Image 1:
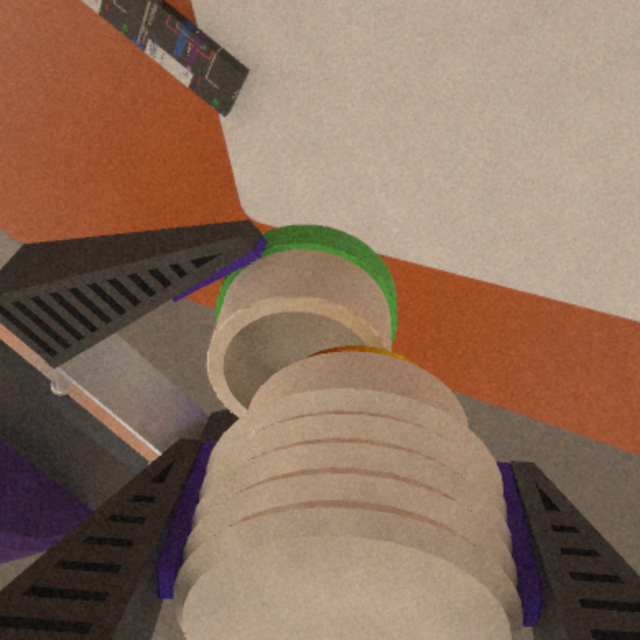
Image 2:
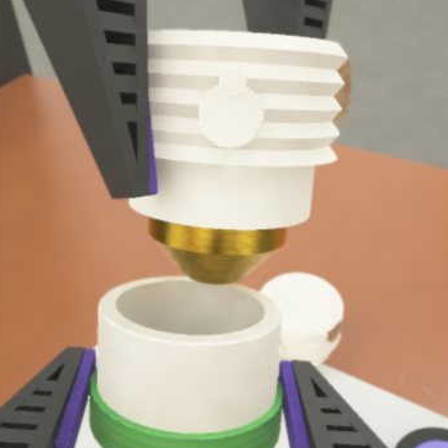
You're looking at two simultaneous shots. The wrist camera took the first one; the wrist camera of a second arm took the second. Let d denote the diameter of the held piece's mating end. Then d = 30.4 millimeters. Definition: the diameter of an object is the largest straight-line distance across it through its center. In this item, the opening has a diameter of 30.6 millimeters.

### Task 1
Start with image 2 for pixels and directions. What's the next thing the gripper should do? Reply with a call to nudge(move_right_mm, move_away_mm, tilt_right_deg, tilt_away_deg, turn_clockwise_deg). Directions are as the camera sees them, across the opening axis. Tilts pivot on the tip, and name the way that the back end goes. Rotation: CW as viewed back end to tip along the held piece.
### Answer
nudge(-4.6, -11.8, -1, 2, 0)
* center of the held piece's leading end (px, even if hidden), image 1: (360, 372)
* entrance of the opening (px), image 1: (299, 372)
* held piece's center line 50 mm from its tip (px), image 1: (345, 631)
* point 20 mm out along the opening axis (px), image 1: (288, 449)
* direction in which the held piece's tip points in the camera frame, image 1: [0.06, -0.52, 0.85]
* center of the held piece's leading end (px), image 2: (213, 274)
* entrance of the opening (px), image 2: (190, 304)
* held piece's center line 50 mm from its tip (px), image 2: (229, 45)
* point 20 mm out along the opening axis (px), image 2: (195, 208)
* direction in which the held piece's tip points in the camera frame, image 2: [-0.05, 0.98, 0.20]
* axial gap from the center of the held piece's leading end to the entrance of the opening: 3 mm
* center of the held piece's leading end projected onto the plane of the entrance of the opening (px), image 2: (212, 287)
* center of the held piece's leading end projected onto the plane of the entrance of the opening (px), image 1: (360, 362)
